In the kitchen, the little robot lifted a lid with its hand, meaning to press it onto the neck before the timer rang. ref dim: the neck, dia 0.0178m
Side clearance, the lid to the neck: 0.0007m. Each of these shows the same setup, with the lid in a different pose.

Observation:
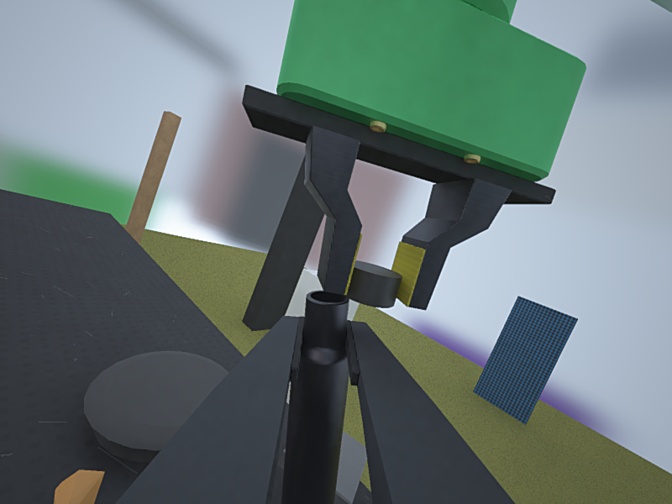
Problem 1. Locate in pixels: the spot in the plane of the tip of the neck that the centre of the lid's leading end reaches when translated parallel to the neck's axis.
[364, 300]
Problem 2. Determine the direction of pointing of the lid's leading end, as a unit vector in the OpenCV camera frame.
[-0.24, 0.96, 0.14]

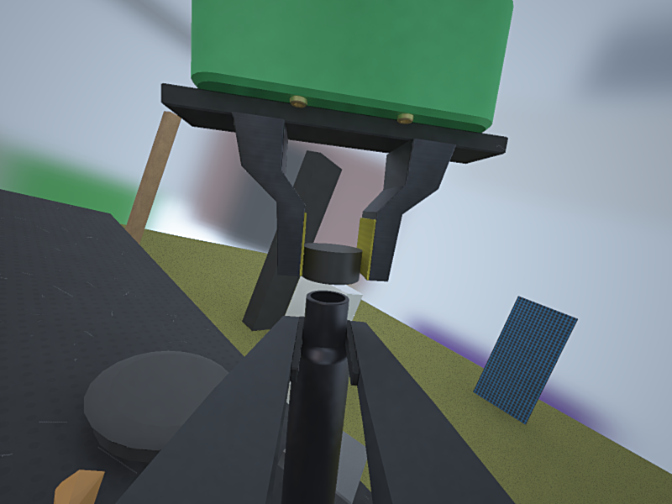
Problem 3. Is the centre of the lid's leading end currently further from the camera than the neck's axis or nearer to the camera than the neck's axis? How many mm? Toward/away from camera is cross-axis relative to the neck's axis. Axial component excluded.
0.0 mm
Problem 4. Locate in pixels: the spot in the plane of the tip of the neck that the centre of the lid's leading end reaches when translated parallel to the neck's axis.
[327, 296]
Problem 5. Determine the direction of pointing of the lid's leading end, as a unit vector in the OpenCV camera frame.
[-0.10, 0.98, 0.16]

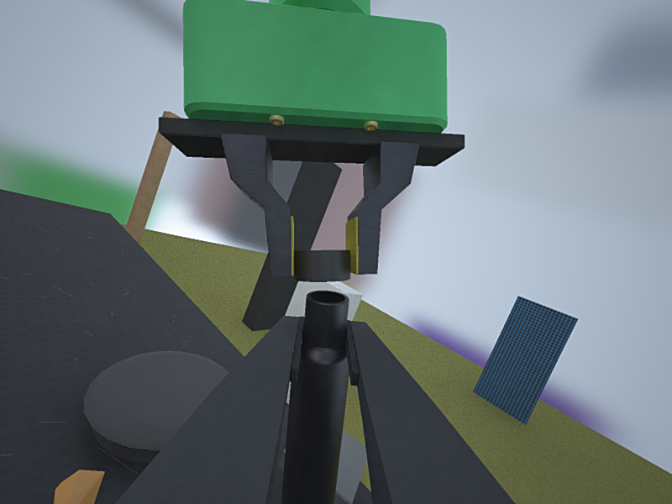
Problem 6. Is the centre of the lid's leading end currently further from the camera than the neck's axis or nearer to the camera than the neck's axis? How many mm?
further, 3.6 mm
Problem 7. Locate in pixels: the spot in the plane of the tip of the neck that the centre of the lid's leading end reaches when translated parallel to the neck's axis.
[321, 293]
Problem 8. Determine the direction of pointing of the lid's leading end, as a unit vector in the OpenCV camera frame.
[0.01, 1.00, 0.00]

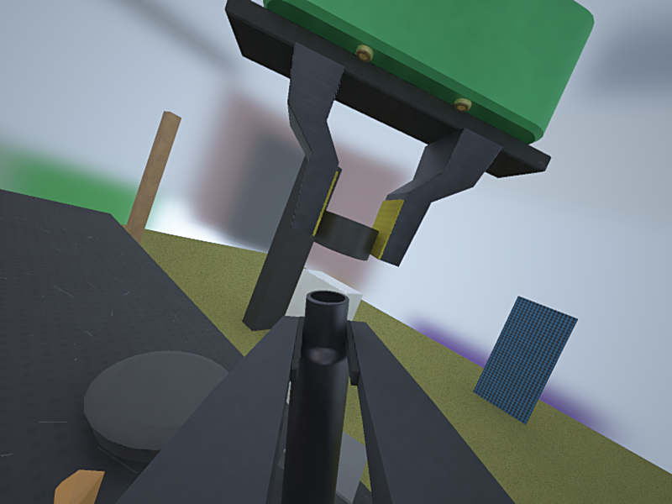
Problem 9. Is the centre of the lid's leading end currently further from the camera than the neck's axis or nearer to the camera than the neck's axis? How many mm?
nearer, 3.0 mm
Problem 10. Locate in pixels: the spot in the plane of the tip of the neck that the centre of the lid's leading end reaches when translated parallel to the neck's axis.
[333, 299]
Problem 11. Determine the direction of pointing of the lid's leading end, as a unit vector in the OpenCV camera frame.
[-0.36, 0.93, 0.12]

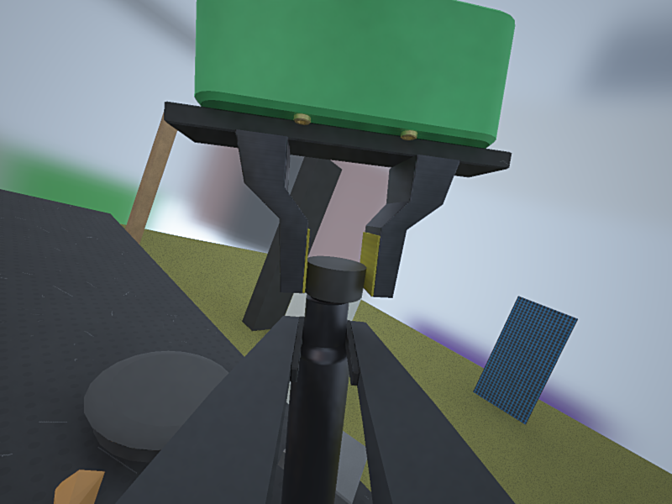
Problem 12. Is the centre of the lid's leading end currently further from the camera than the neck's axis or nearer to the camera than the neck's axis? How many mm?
nearer, 2.5 mm
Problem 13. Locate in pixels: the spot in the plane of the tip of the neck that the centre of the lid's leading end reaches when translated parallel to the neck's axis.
[331, 299]
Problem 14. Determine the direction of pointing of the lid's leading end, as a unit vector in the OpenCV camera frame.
[-0.14, 0.98, 0.17]

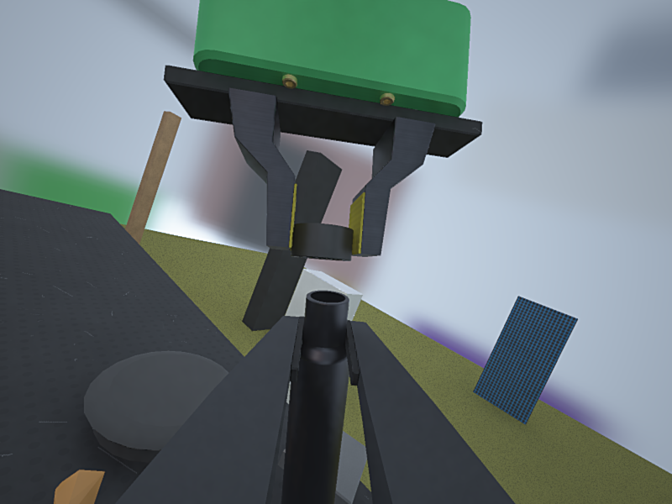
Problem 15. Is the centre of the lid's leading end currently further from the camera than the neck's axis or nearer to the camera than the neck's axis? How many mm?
nearer, 2.2 mm
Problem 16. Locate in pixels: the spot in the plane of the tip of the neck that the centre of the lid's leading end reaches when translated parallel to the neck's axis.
[317, 297]
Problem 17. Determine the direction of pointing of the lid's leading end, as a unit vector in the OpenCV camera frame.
[-0.08, 1.00, -0.05]
